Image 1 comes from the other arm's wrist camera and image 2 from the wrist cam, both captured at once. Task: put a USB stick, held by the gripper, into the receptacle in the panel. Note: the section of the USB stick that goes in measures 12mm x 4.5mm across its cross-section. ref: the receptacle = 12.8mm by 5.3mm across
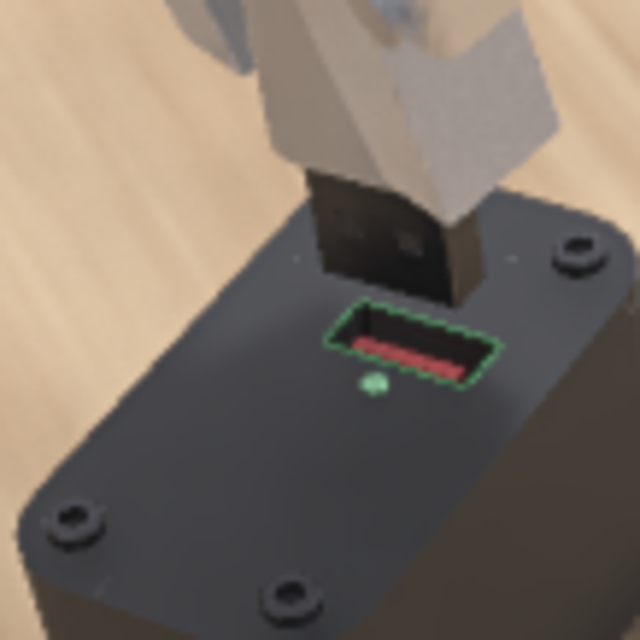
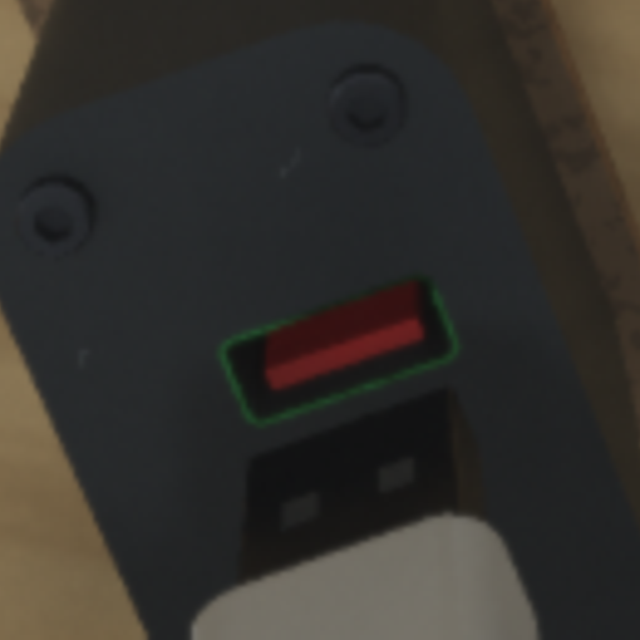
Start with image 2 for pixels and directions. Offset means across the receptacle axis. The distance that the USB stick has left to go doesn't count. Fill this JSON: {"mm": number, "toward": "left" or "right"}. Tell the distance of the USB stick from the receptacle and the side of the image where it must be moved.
{"mm": 1.5, "toward": "left"}
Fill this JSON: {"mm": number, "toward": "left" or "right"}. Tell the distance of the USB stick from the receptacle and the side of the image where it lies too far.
{"mm": 1.5, "toward": "right"}
